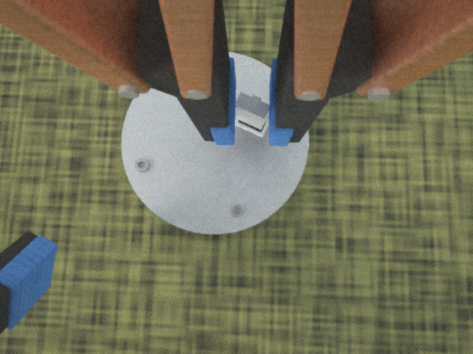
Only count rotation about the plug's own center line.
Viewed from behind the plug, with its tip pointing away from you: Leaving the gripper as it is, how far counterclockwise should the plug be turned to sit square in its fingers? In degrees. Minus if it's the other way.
25
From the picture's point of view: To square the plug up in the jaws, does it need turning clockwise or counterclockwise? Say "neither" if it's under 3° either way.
counterclockwise
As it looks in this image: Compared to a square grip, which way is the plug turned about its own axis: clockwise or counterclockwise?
clockwise
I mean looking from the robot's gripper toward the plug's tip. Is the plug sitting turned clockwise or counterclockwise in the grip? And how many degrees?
25° clockwise
